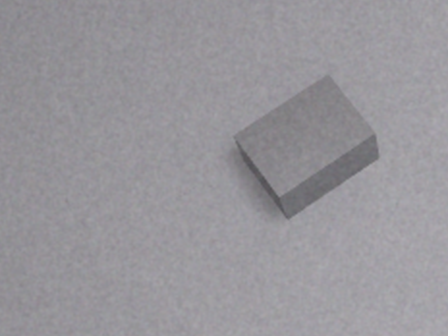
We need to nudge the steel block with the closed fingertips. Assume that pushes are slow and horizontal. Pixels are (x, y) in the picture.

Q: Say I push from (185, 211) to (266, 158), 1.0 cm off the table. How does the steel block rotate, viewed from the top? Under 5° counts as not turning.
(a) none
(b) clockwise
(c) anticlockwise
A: b

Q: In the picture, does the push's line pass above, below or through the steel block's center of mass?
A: Above it
